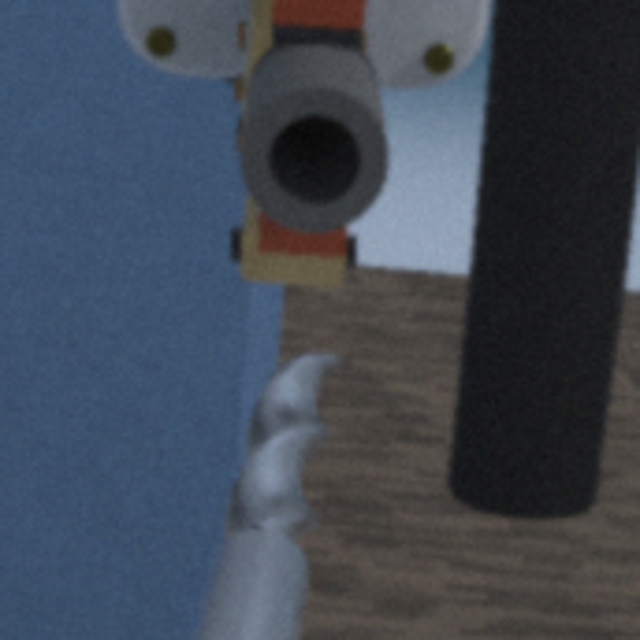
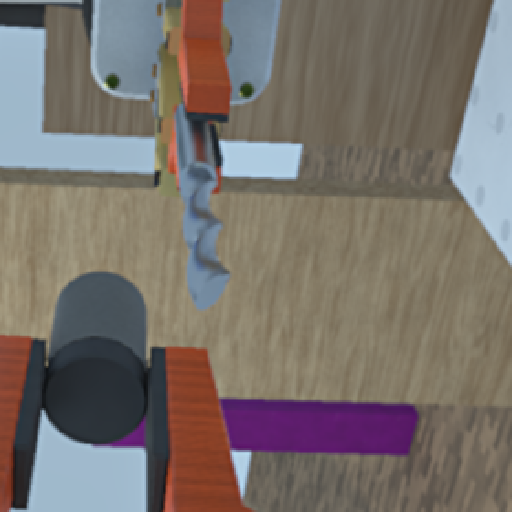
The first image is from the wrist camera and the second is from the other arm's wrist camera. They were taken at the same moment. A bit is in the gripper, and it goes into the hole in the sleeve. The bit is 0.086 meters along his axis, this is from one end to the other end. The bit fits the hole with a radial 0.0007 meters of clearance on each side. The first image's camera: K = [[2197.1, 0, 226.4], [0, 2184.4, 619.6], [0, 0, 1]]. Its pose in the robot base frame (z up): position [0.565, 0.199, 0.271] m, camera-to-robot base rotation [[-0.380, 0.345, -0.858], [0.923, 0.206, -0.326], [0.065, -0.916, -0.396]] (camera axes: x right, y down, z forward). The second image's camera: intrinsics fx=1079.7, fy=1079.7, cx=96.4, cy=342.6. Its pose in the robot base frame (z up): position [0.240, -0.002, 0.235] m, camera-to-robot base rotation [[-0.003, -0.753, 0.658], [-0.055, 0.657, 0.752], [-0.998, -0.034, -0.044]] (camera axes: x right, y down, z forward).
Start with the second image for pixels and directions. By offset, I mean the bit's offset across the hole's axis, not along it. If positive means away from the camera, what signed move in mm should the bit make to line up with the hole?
-2.3 mm
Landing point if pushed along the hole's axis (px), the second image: (215, 321)
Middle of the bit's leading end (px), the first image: (303, 372)
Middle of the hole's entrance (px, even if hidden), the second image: (100, 313)
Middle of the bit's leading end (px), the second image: (210, 292)
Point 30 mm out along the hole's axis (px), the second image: (105, 242)
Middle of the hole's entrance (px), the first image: (314, 161)
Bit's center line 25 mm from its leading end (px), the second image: (203, 228)
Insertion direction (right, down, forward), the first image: [0.03, -0.45, 0.89]
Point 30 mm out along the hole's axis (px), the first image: (317, 248)

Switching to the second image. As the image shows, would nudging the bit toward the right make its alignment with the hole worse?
Yes

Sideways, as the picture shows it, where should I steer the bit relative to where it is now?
Further left
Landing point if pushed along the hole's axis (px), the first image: (302, 336)

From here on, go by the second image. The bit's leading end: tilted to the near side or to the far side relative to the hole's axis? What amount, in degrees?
Far side, 4 degrees

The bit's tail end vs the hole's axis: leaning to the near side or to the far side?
Near side
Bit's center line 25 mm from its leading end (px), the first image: (283, 466)

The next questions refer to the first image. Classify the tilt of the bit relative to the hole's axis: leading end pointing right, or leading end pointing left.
Right

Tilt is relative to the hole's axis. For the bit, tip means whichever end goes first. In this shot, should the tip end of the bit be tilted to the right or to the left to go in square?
It should be tilted to the left.

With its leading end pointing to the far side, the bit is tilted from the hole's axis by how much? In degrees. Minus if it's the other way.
1
